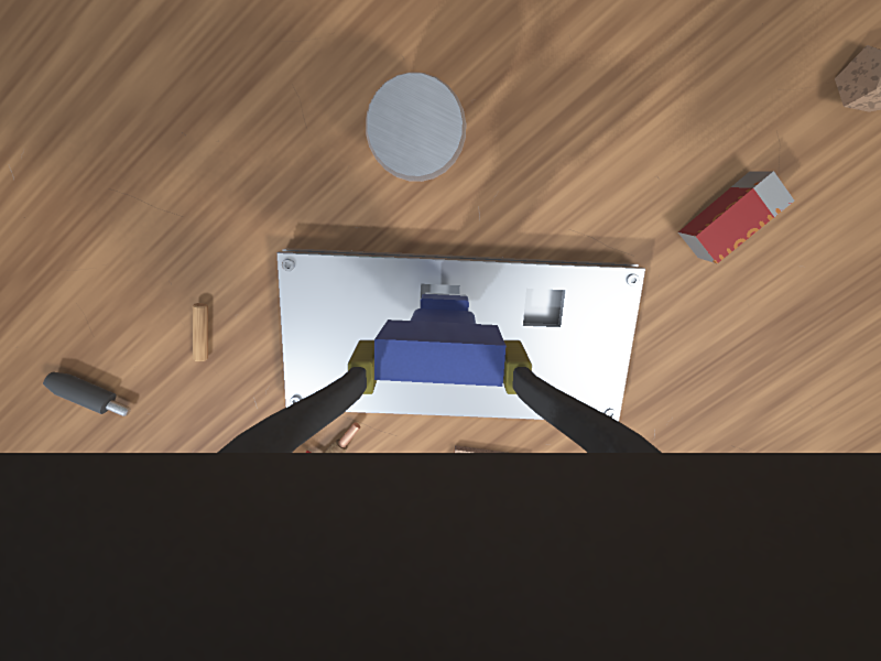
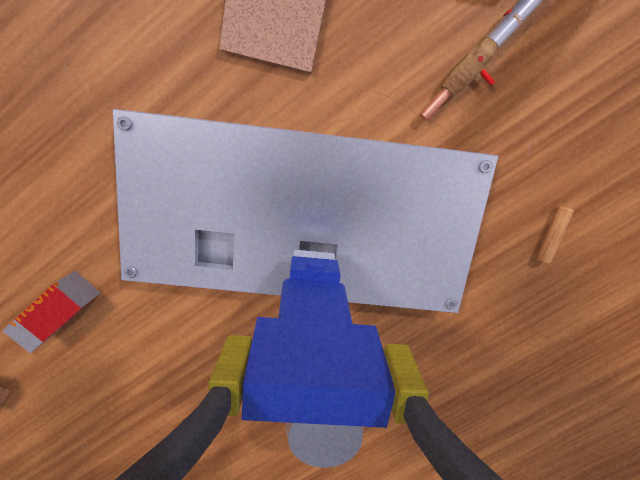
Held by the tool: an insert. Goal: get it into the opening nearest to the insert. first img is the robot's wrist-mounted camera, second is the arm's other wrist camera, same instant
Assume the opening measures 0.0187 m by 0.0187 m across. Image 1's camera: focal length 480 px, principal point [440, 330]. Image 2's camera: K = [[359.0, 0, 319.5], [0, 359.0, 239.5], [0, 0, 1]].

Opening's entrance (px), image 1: [439, 303]
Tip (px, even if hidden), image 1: [444, 312]
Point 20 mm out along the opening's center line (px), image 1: [439, 315]
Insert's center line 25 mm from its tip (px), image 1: [443, 324]
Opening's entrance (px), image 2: [317, 260]
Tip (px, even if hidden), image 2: [312, 268]
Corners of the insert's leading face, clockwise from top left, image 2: [295, 249], [332, 253], [328, 286], [292, 283]
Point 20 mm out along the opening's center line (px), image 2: [317, 276]
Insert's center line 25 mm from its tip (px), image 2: [313, 297]
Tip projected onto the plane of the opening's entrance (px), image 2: [312, 258]
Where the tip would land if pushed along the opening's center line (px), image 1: [444, 305]
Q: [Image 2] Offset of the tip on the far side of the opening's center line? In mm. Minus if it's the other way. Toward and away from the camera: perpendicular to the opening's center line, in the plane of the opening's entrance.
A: -1
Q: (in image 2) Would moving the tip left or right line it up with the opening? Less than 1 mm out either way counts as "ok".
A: Right
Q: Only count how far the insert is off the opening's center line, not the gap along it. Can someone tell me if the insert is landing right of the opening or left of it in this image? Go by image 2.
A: It's landing left of it.
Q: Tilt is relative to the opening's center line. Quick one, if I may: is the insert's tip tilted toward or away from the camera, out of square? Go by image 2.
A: Toward
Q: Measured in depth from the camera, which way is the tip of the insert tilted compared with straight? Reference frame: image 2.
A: Toward the camera
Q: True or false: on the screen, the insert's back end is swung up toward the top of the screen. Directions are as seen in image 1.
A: True
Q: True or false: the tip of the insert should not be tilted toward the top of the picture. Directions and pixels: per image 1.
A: False
